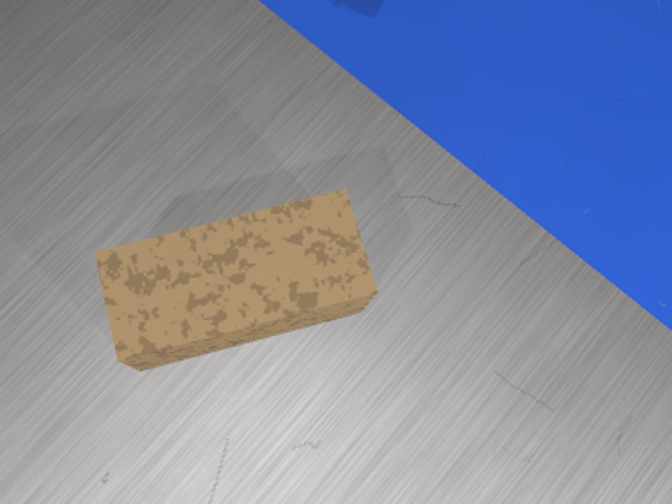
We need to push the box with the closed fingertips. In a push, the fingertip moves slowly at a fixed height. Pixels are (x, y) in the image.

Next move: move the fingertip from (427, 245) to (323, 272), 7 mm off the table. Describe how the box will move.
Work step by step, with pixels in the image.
In the image, it goes mostly left.
The center of mass is at (237, 285). Projected to the push's height, it's at (239, 291).
The push's line passes through the center of mass.
Pushing left, through the center of mass, slides it with almost no turn.
Answer: It slides along with almost no turn.
